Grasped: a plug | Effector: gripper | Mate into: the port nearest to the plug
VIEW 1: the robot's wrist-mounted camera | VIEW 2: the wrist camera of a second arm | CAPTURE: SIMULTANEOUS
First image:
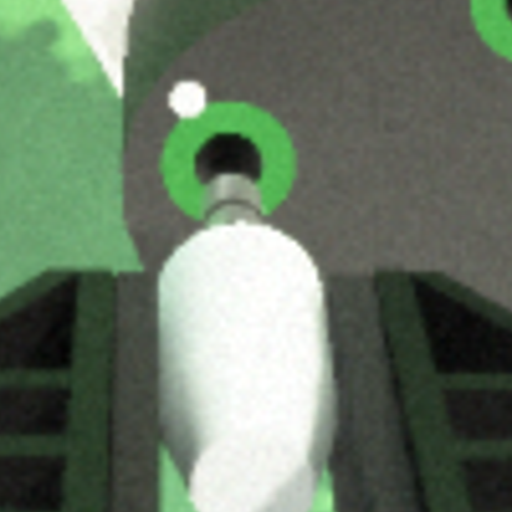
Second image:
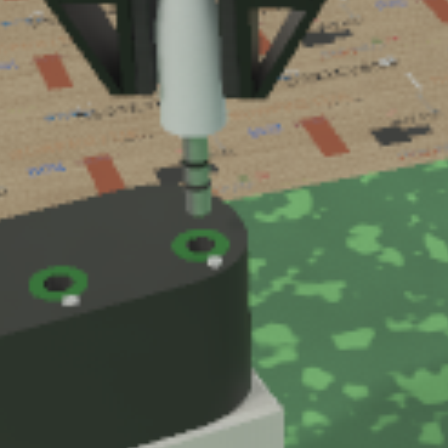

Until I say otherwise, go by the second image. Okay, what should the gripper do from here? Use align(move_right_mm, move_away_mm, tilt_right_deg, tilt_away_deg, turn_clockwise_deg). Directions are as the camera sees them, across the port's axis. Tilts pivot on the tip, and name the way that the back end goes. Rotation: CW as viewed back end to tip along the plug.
align(0.0, 0.0, 0, 0, 0)

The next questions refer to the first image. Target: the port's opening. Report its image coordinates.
[228, 164]

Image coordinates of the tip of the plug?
[231, 198]

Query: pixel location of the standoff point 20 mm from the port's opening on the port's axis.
[239, 304]

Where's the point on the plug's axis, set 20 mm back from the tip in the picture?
[242, 348]

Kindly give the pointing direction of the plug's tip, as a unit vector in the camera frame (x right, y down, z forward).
[0.01, -0.30, 0.95]

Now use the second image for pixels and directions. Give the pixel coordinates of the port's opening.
[200, 245]

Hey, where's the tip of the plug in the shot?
[198, 211]

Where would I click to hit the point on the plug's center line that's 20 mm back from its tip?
[191, 79]

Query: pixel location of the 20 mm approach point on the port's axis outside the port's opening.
[193, 116]

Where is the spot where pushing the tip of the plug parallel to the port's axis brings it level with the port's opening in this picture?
[200, 245]

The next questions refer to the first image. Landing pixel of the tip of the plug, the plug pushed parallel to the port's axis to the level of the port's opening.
[228, 164]

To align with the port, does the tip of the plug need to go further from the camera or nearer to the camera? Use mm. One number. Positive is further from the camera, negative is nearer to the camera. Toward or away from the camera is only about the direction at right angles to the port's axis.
0
